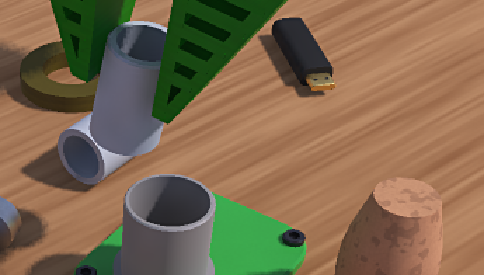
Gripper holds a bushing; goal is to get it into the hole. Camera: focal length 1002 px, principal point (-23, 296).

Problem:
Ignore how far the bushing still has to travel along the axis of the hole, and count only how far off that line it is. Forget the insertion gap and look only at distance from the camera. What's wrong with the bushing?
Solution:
Too far from the camera.
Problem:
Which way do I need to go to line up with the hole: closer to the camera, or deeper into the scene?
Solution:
Closer to the camera.
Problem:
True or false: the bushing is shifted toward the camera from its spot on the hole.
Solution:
False
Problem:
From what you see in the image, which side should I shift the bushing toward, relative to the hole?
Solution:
The right
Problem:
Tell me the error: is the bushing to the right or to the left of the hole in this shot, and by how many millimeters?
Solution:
To the left, 12.6 millimeters
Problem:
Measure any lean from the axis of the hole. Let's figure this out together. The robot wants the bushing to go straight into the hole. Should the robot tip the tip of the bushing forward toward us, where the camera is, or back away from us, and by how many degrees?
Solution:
Forward toward us, 5 degrees.
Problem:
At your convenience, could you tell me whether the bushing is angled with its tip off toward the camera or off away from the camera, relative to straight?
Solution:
Away
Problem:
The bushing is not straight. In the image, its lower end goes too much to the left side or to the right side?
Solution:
left
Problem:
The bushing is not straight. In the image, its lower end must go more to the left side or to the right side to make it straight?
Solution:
right
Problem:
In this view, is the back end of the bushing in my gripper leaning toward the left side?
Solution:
No
